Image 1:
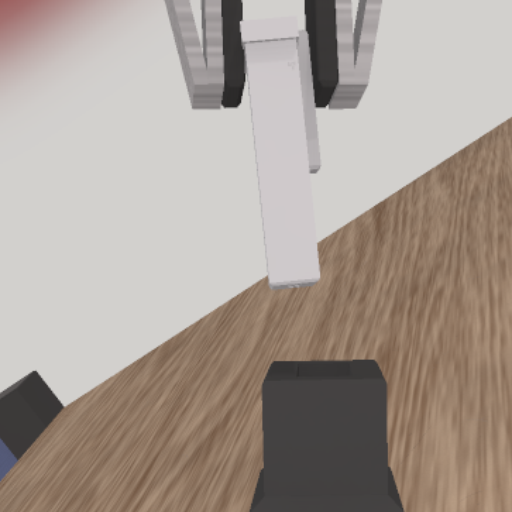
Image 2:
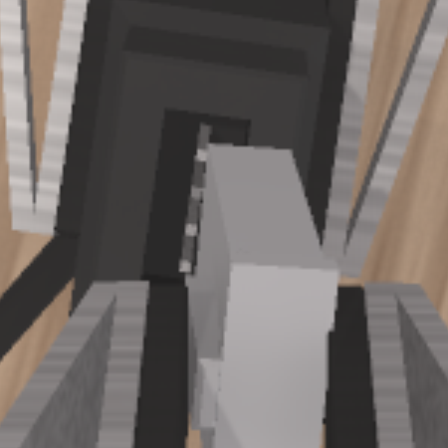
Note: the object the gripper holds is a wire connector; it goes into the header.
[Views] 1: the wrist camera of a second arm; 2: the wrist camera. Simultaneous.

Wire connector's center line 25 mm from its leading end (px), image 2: (270, 397)
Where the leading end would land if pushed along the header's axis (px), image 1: (295, 370)
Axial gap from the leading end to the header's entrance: 9 mm
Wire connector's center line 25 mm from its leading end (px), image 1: (268, 41)
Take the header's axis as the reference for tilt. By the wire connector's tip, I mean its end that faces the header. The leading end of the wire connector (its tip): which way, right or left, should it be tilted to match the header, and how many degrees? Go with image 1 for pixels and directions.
Left, 5°
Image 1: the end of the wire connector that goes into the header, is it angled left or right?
right
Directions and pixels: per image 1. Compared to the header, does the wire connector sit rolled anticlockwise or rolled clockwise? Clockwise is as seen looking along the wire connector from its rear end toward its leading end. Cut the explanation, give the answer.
Anticlockwise
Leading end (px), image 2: (238, 247)
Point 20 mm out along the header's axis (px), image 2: (183, 295)
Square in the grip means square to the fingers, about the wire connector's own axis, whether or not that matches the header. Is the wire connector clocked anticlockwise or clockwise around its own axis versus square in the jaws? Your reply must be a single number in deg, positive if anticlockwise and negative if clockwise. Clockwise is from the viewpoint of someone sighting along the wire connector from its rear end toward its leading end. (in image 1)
-5
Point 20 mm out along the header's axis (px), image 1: (320, 175)
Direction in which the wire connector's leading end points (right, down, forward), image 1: [0.10, 0.99, 0.05]
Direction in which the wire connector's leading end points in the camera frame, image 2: [-0.10, -0.24, 0.97]
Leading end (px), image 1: (293, 285)
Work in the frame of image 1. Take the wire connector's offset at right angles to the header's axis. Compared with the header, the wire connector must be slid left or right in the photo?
Right
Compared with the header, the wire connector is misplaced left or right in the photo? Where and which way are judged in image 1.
Left
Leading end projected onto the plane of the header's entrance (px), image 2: (239, 215)
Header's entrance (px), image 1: (324, 369)
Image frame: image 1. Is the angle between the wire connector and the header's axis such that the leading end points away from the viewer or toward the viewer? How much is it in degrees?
Toward, 4°
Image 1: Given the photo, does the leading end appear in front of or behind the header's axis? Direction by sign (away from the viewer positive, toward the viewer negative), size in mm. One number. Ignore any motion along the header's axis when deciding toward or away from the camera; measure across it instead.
0
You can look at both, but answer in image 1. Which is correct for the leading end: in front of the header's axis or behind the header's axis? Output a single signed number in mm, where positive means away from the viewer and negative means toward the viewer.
0
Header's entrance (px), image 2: (193, 216)
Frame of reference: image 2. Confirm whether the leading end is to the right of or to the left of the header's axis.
Right
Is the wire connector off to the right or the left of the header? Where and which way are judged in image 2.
It's off to the right.
